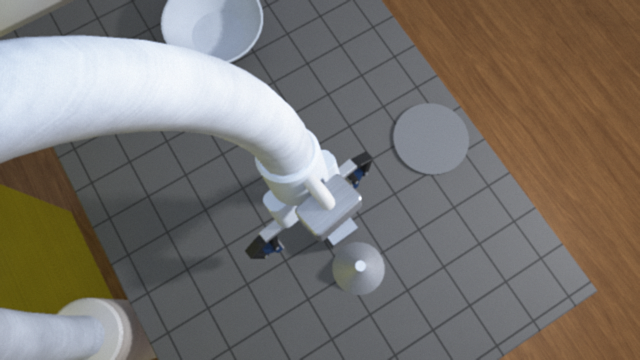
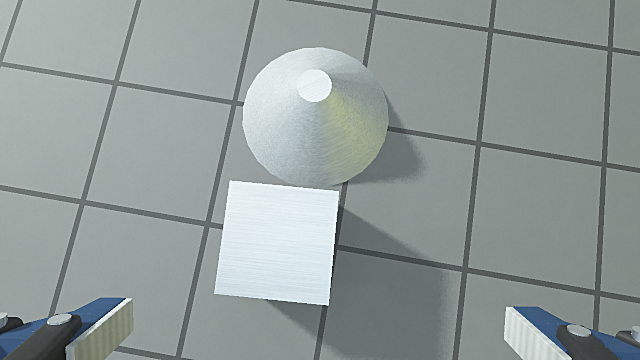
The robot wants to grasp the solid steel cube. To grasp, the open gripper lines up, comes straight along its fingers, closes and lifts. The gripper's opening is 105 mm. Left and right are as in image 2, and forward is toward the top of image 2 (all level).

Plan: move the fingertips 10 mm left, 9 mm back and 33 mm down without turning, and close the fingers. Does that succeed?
No

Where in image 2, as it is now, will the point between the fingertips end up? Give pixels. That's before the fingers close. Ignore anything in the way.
(290, 324)

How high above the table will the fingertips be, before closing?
15 mm

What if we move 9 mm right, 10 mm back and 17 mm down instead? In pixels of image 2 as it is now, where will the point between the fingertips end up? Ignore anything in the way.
(345, 338)
